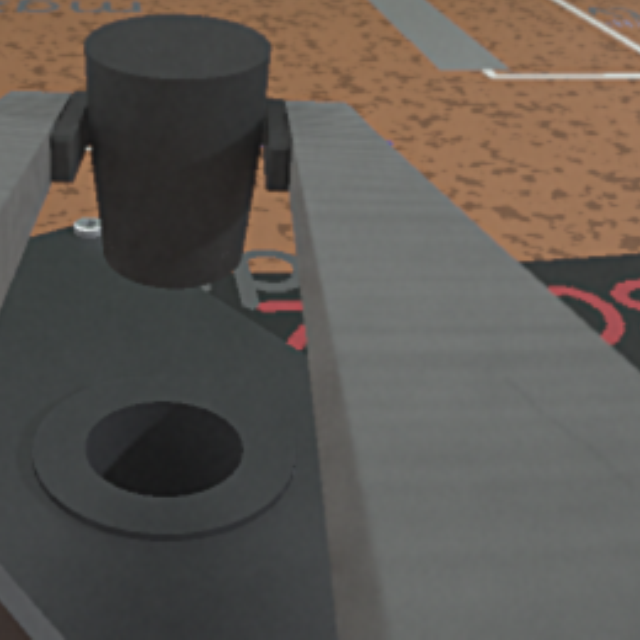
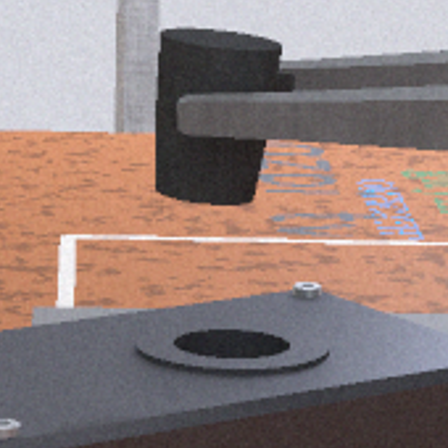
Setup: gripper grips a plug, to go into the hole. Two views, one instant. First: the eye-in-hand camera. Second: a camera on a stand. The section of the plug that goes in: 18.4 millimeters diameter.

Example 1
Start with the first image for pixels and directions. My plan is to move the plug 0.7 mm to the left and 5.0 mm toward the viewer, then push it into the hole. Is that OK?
No. Tilt the plug's upper end 4 degrees away from the viewer, pivoting on its lower end. Then make that move, and guide it straight in.
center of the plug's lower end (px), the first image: (173, 250)
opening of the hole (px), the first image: (164, 446)
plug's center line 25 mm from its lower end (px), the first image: (177, 43)
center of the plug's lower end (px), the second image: (204, 194)
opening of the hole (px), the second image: (231, 343)
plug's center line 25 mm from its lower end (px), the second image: (221, 39)
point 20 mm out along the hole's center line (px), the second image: (235, 222)
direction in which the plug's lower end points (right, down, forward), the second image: [-0.11, 0.95, 0.28]
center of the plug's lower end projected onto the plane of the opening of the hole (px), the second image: (200, 341)
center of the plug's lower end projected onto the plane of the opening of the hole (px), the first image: (170, 422)
